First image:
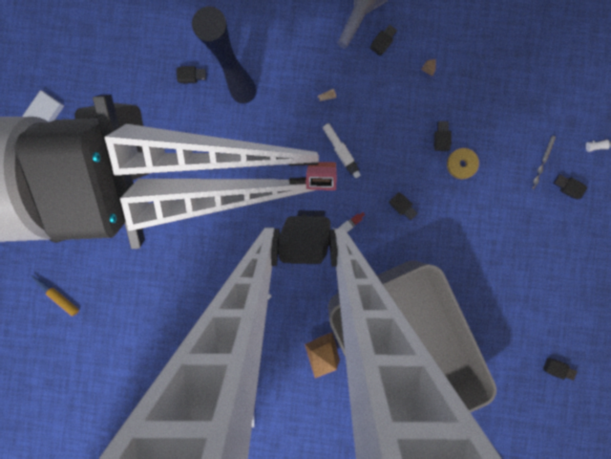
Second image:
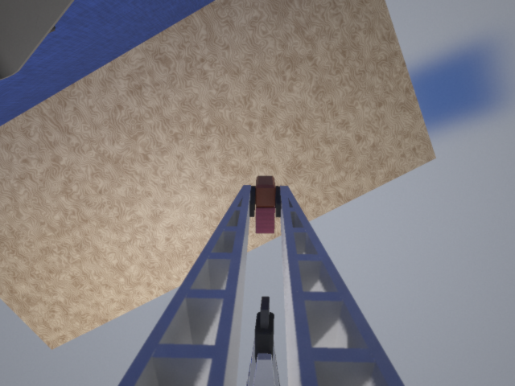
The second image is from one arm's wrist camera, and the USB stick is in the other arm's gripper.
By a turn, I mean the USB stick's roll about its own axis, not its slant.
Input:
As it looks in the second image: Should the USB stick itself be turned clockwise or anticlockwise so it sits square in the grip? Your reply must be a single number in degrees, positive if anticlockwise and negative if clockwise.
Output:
3.5
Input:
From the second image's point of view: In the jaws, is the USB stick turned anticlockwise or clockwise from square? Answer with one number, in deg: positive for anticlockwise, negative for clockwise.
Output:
-3.5
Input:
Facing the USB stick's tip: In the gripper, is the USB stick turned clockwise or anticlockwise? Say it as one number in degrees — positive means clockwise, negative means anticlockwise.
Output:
3.5
